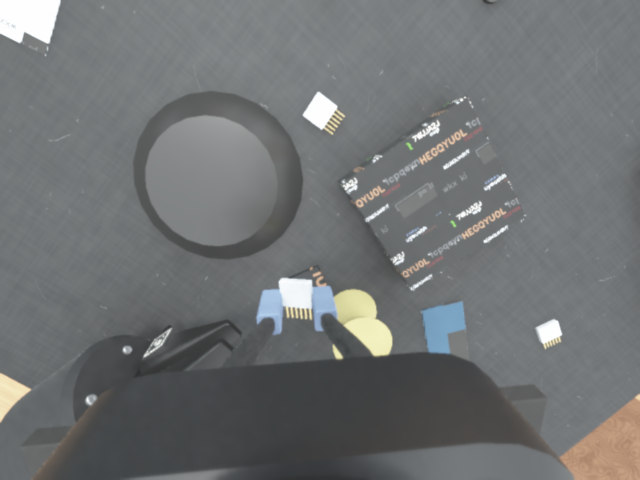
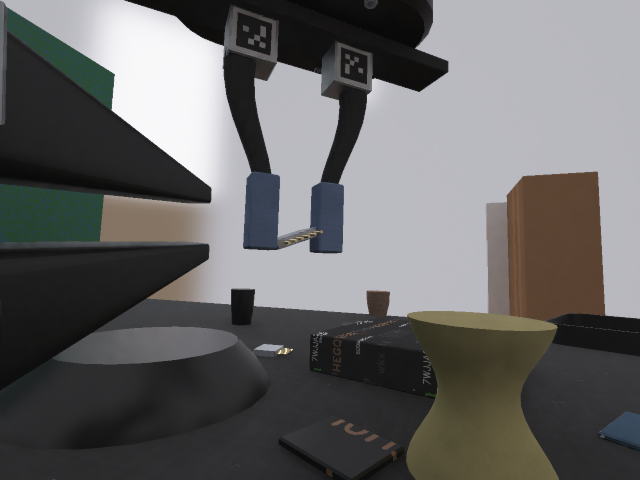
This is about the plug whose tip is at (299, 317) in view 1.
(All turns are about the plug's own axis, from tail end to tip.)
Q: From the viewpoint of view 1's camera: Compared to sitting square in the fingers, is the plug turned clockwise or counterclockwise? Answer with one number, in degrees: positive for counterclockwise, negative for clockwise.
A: -21
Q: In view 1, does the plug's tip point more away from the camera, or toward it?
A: Away
